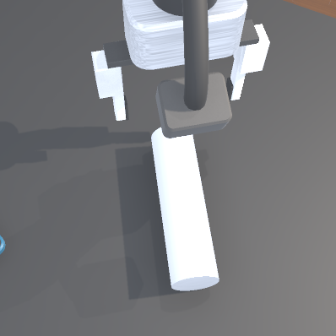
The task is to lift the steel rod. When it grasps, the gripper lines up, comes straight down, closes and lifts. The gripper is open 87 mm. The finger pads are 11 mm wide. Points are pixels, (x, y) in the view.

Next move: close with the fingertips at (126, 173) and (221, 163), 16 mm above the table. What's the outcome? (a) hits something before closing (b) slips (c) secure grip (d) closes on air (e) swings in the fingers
e
